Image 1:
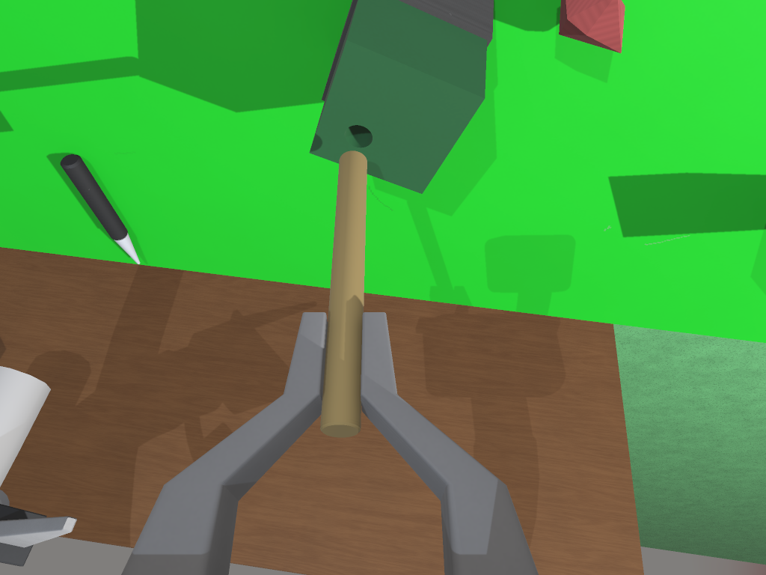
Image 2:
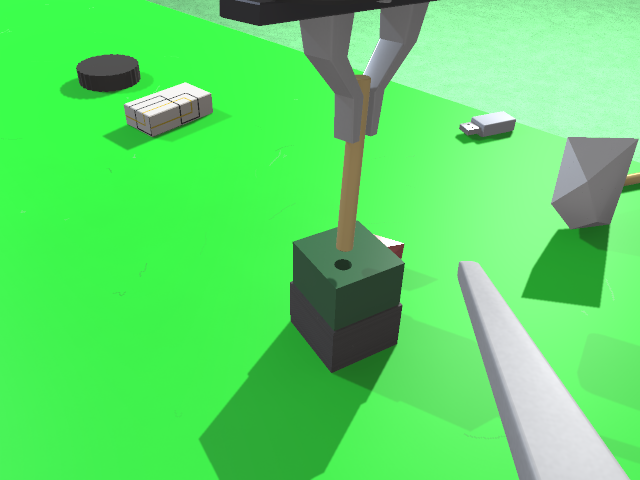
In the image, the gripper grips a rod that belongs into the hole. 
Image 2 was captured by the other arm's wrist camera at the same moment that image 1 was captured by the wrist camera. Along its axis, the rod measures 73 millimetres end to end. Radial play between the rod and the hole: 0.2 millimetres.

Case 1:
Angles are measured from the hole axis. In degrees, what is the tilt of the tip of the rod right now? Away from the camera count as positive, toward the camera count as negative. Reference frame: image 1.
+4°

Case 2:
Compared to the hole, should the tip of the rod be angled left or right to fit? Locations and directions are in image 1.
Right.

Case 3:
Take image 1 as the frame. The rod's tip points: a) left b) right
a
